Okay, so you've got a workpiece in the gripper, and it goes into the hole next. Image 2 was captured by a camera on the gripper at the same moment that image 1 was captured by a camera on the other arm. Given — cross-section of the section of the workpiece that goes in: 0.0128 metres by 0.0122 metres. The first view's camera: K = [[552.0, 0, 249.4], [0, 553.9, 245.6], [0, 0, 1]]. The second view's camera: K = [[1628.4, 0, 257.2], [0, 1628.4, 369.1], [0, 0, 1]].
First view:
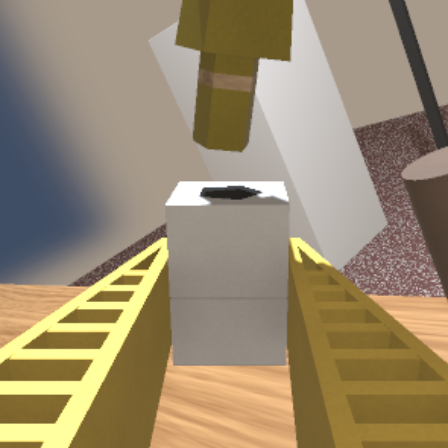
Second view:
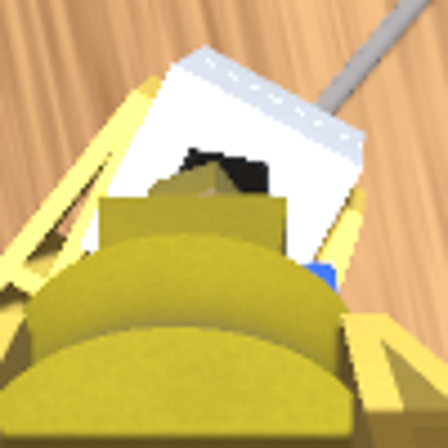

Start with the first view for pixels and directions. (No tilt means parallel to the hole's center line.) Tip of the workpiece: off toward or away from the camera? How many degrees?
Away, 4°

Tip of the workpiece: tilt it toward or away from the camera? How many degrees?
Toward, 4°

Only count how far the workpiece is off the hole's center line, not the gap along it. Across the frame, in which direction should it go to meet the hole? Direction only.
right

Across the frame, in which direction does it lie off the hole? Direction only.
left

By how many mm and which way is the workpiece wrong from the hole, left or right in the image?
2 mm left

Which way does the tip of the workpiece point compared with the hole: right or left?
Left
